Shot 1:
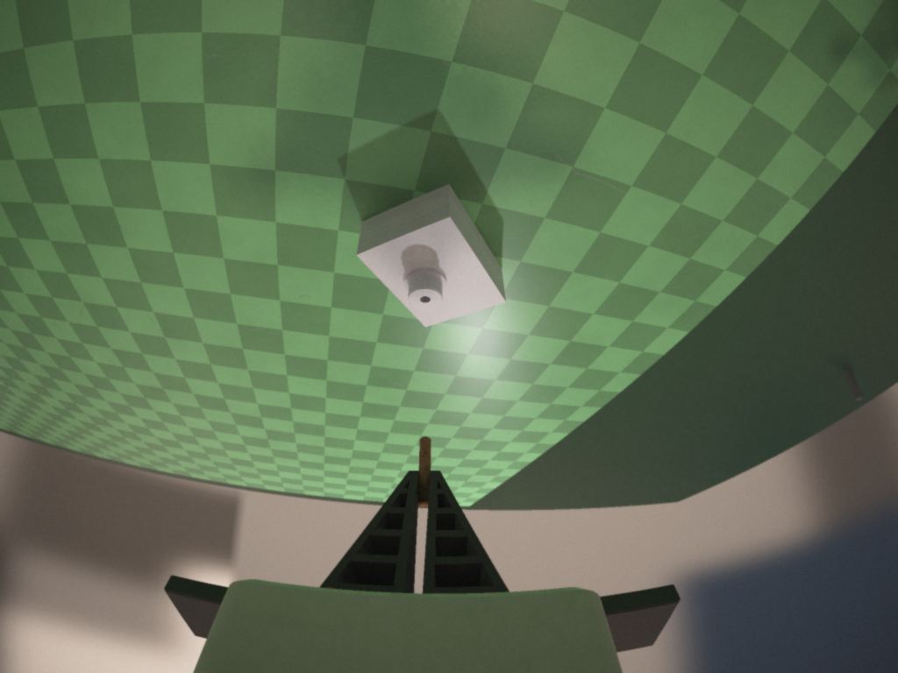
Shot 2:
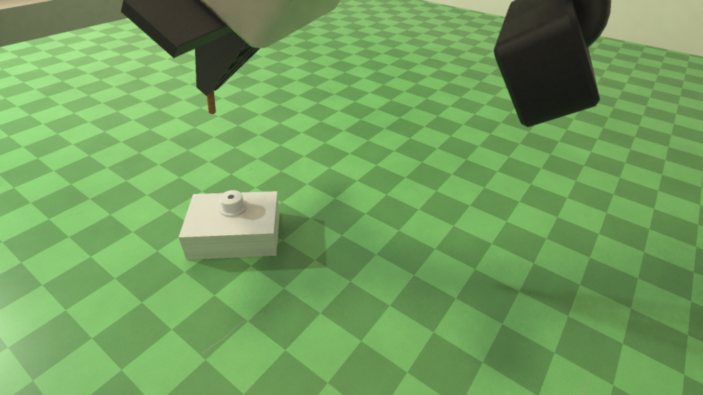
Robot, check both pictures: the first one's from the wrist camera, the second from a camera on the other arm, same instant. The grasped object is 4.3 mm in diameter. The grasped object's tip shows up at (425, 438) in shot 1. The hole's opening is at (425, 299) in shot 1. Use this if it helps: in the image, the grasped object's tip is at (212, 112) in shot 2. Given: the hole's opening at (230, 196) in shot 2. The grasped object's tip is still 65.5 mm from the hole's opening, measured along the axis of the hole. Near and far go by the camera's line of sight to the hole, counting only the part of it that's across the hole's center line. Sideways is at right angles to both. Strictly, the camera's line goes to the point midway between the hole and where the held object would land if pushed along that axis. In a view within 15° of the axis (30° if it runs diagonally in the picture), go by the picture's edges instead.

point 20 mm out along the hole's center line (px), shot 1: (424, 336)
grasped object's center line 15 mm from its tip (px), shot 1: (424, 475)
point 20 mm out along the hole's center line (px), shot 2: (226, 173)
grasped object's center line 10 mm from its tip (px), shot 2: (210, 97)
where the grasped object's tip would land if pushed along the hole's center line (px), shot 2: (230, 197)
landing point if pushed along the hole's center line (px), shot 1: (426, 299)

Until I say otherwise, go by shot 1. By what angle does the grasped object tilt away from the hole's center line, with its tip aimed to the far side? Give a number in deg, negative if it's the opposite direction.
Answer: 6

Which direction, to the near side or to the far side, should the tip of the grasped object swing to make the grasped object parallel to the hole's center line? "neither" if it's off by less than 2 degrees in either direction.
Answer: near side
